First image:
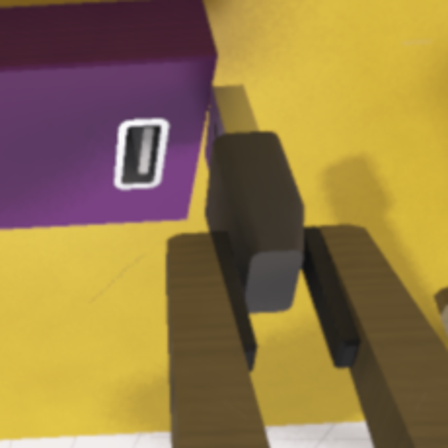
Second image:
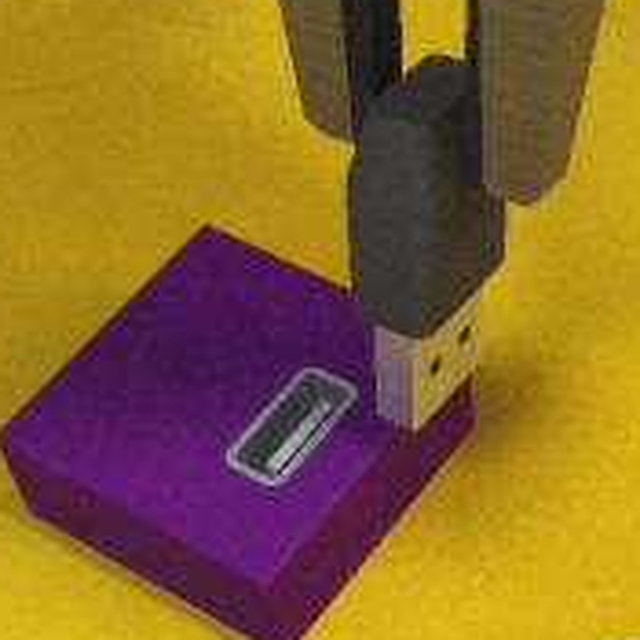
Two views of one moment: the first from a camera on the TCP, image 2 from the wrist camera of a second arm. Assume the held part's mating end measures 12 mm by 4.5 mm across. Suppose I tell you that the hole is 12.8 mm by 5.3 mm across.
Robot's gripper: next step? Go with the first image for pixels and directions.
Tilt the held part's rear end 8.2° to the far side, pivoting on its tip. Move the held part 12.4 mm left and 5.9 mm to the far side. Then slide it straight in.
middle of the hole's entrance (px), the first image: (140, 155)
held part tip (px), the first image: (223, 120)
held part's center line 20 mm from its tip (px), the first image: (252, 216)
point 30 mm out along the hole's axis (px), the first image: (170, 324)
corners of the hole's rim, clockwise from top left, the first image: (125, 125), (162, 123), (154, 183), (120, 184)
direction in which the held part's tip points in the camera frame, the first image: [0.00, -0.69, 0.72]
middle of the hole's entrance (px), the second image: (292, 425)
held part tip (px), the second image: (429, 389)
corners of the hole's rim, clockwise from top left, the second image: (309, 372), (351, 392), (274, 480), (231, 458)
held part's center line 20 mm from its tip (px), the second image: (429, 210)
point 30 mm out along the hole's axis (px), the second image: (240, 183)
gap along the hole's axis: 2.6 mm
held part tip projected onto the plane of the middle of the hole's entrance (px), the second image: (431, 407)
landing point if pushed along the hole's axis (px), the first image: (219, 107)
